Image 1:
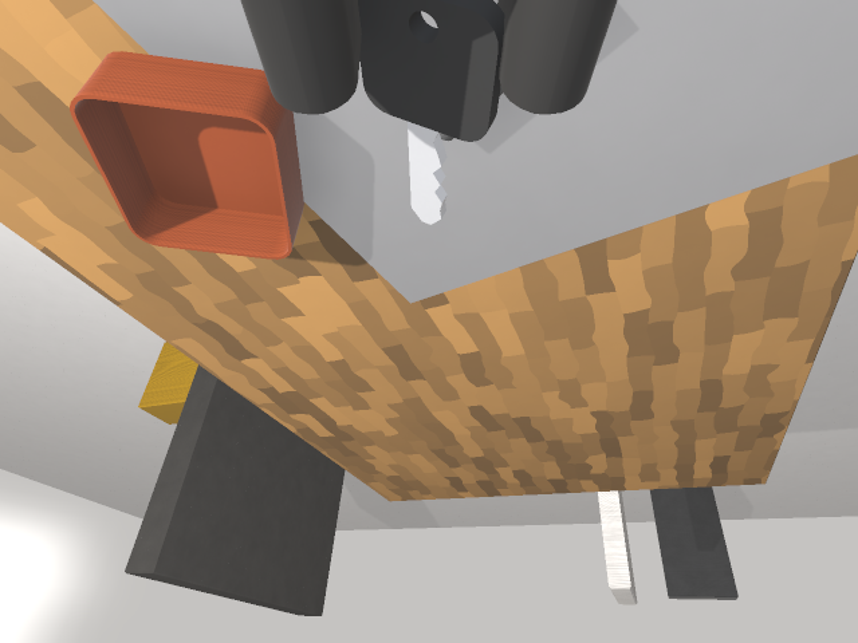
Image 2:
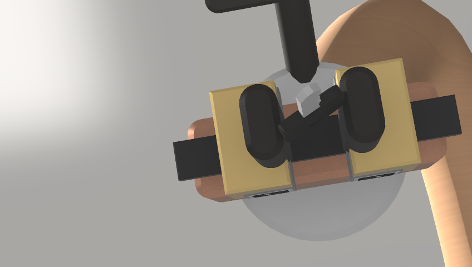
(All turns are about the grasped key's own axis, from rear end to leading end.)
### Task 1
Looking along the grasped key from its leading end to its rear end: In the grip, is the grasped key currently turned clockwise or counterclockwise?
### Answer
Counterclockwise
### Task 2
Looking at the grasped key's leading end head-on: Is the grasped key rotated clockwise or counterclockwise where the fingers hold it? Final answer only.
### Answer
Counterclockwise
